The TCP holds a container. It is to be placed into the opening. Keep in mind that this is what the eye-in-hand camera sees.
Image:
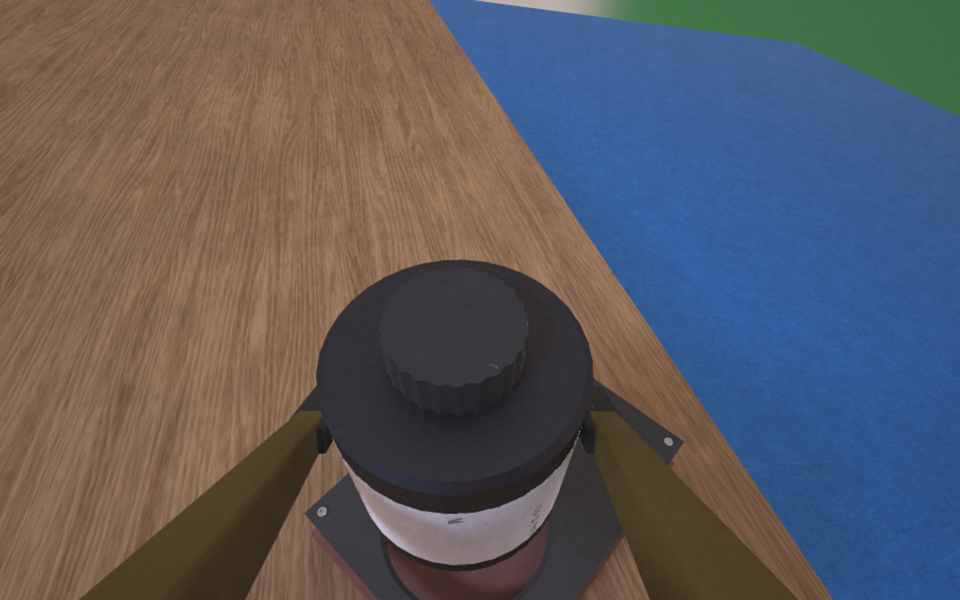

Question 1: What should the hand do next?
It's lined up and straight, so slide it straight in.
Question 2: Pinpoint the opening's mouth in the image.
(466, 519)
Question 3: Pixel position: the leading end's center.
(460, 465)
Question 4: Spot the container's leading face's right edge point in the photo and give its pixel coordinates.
(551, 460)
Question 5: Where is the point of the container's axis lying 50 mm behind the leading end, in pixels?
(457, 388)
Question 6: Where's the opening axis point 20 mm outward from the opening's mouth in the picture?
(466, 503)
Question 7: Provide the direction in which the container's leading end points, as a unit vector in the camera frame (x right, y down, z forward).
[-0.01, 0.64, 0.77]
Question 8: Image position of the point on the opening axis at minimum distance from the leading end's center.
(465, 461)
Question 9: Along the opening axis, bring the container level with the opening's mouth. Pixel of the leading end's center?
(463, 522)
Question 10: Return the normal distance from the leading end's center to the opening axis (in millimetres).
2 mm
